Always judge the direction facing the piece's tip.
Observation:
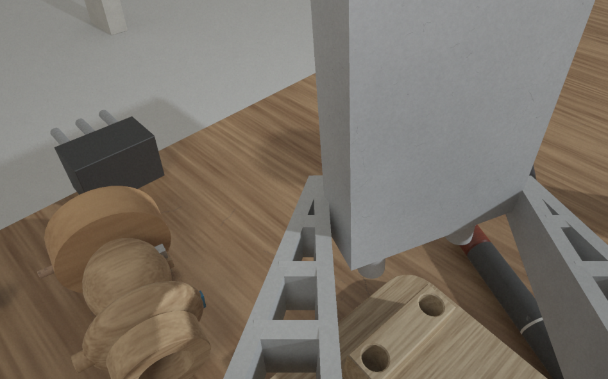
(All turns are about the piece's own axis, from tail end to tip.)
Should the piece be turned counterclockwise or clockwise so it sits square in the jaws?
Counterclockwise
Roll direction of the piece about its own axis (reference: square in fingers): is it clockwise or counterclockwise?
Clockwise
